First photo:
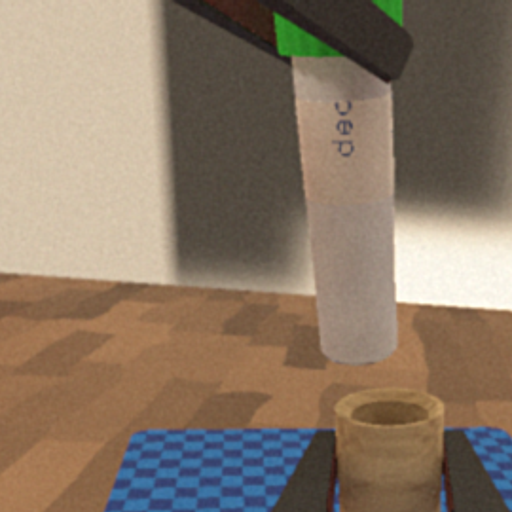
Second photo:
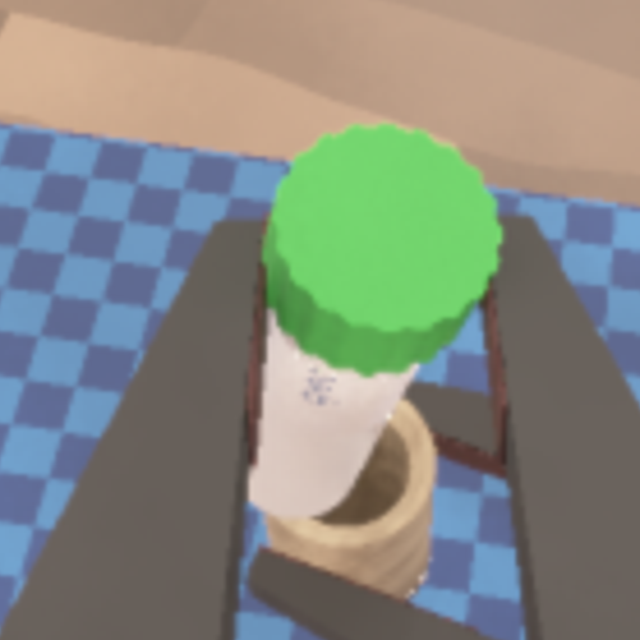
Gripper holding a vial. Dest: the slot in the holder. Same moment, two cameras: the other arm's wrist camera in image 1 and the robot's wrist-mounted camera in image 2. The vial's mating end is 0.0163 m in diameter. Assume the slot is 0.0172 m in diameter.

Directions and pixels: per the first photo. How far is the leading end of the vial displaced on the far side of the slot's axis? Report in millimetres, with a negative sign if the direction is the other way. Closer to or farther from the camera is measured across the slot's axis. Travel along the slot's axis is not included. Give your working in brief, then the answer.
The first photo: tip at (359, 348), slot at (389, 406)
The second photo: tip at (292, 457), slot at (345, 460)
Let g be the gap along the axis, d the offset away from the first photo's camera, and s the offset to the right in the first photo
s ≈ -6.2 mm
In the first photo it looks 12.4 mm out along the axis: 0.93 g + 0.36 d + 0.01 s = 12.4
In the second photo it looks -6.5 mm across the axis (right is positive): -0.93 d + 0.38 s = -6.5
Solving: g = 11.7 mm, d = 4.5 mm
=> 4.5
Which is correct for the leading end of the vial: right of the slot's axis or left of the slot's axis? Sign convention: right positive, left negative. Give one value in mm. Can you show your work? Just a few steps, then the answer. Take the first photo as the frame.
Tip at (359, 348), slot at (389, 406)
Gap along the axis ≈ 11.6 mm
Pushed straight in, it lands at (360, 399)
Its miss has a component of 28.5 px left
Scale that way ≈ 4.56 px/mm
Offset = 28.5 / 4.56 = 6.3 mm
=> -6.3
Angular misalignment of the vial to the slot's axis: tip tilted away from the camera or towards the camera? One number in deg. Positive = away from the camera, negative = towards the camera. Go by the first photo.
12
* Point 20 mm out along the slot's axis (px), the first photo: (388, 314)
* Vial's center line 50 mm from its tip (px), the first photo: (342, 85)
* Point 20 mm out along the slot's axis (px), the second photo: (341, 395)
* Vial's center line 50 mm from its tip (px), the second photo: (358, 297)
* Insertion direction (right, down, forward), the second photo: [0.02, 0.50, 0.87]
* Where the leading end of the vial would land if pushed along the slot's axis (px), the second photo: (297, 492)
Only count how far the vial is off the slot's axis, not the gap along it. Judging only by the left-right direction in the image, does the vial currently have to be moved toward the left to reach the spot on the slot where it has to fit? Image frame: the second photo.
No
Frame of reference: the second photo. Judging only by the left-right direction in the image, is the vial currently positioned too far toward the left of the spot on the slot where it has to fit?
Yes
